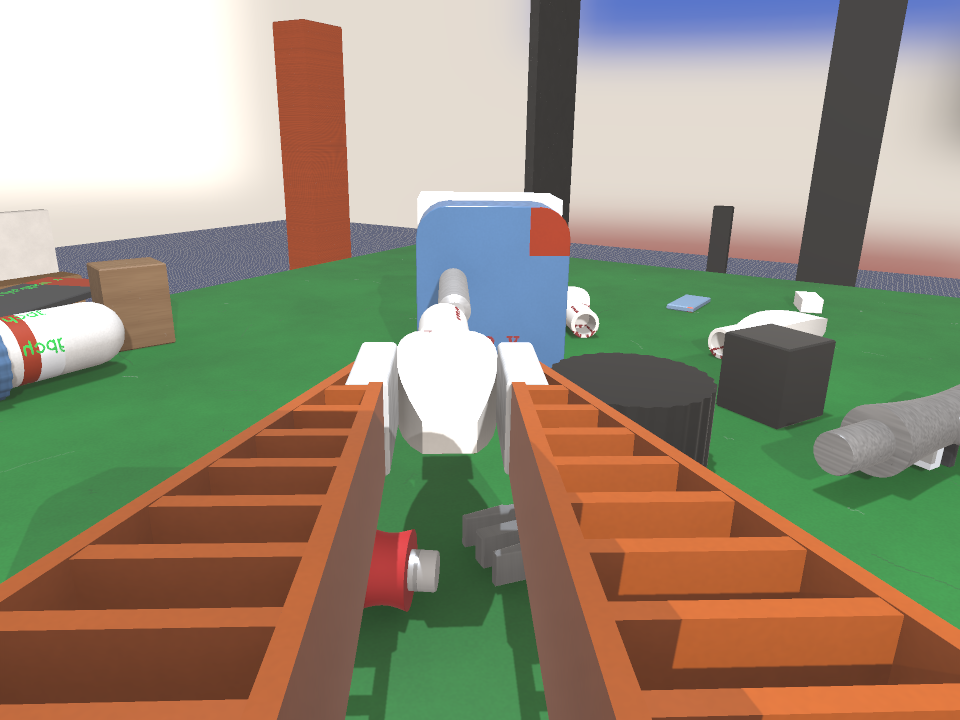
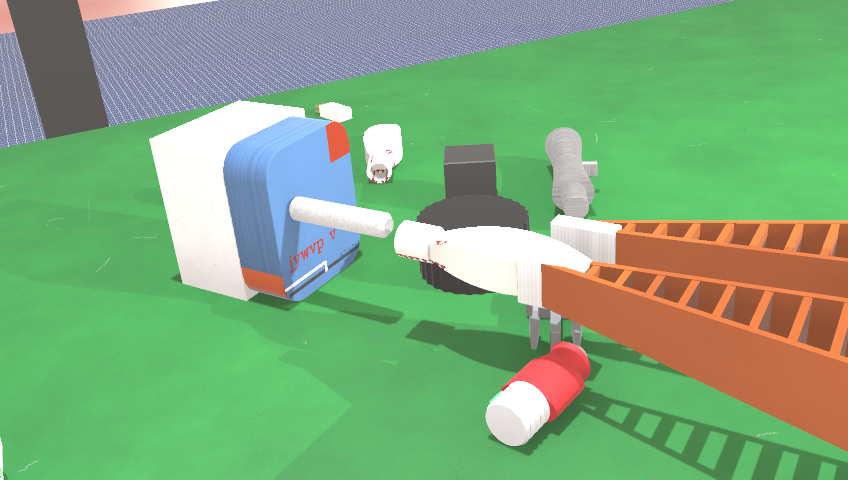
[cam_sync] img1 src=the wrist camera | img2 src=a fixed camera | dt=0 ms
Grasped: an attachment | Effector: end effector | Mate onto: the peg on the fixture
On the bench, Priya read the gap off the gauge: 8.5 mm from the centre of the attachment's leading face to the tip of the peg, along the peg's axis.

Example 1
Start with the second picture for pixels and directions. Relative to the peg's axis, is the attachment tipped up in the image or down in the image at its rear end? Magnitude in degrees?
0.3 deg down
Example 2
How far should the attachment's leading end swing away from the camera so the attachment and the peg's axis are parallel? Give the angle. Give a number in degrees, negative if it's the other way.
+1.7
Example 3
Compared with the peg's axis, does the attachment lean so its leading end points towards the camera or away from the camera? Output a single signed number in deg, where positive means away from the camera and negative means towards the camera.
-1.7
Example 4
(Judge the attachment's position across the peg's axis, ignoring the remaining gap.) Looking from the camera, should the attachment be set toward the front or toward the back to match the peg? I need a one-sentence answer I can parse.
It should be set toward the back.
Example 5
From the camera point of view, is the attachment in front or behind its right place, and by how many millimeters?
In front, 1.7 mm
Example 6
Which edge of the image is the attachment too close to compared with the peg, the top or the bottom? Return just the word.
bottom
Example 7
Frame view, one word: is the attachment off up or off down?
down
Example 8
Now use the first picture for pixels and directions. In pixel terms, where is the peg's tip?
[454, 312]
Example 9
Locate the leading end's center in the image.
[443, 326]
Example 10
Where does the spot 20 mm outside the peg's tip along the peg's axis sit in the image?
[455, 329]
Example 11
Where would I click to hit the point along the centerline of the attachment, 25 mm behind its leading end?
[444, 353]
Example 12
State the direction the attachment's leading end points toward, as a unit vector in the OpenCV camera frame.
[-0.07, -0.33, 0.94]
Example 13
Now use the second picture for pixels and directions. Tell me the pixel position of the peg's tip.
[389, 226]
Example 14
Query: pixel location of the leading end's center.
[403, 238]
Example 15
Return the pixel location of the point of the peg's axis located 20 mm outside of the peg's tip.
[432, 234]
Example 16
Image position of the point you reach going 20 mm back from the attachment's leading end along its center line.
[448, 247]
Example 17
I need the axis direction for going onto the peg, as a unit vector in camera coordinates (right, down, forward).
[-0.86, -0.17, 0.49]
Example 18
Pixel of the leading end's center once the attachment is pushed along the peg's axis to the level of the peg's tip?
[385, 234]
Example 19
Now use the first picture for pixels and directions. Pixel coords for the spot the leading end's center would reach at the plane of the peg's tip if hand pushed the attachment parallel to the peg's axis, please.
[443, 319]
